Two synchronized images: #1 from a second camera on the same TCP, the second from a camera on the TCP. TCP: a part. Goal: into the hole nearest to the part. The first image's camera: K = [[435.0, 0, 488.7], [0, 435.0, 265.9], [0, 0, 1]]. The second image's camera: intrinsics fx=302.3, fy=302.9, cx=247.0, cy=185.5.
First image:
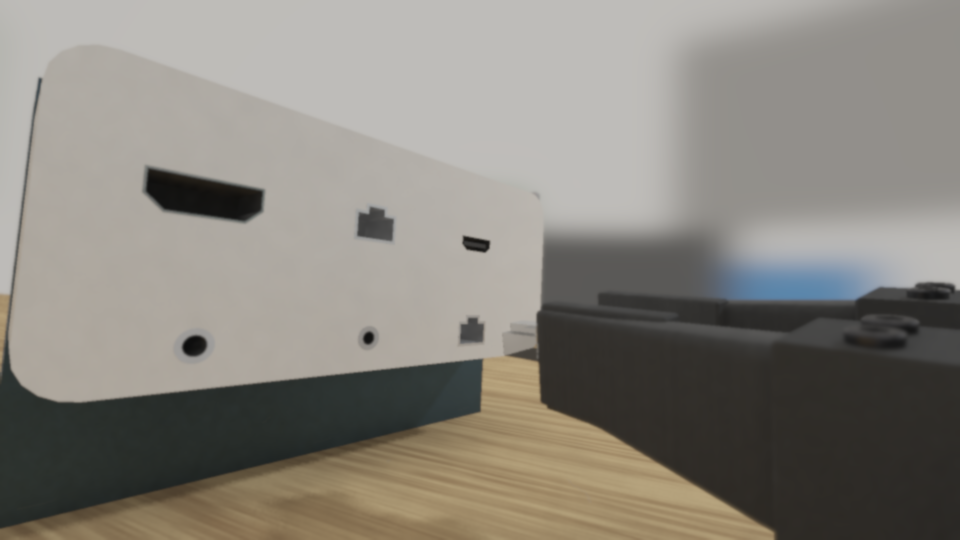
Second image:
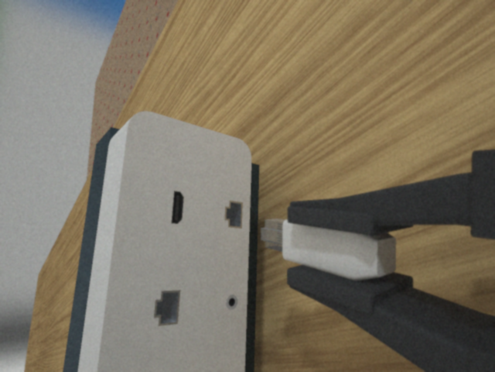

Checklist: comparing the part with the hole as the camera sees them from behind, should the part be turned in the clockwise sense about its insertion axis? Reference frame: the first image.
Yes

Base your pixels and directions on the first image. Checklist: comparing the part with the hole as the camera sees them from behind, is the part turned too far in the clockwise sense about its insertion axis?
No

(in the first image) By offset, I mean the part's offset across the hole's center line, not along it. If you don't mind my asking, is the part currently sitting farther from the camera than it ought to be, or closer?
closer

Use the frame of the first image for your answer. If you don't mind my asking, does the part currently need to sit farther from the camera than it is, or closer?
farther

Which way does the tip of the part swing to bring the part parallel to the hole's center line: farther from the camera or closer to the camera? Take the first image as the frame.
closer

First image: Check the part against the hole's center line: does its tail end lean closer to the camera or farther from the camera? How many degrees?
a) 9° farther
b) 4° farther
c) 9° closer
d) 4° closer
c

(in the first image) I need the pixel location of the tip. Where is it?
(517, 340)

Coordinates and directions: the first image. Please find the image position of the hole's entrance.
(472, 333)

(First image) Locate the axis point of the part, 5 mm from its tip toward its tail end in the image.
(529, 341)

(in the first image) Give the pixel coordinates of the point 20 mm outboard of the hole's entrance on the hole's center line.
(516, 339)

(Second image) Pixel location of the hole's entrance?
(235, 214)

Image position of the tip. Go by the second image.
(270, 232)

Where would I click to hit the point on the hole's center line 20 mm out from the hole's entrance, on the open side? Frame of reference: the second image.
(260, 211)

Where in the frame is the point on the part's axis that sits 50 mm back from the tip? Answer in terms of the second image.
(381, 255)

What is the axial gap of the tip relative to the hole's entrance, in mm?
27.9 mm

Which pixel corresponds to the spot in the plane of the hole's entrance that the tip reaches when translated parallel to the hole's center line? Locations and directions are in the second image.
(233, 234)

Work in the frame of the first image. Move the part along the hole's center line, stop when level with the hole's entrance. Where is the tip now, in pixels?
(451, 331)

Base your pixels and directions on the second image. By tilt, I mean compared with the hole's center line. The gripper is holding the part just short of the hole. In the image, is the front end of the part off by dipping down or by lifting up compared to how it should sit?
up

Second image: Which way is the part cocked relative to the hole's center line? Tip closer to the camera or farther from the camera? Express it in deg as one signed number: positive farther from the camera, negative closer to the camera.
2

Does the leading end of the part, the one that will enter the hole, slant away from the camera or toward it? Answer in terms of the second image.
away
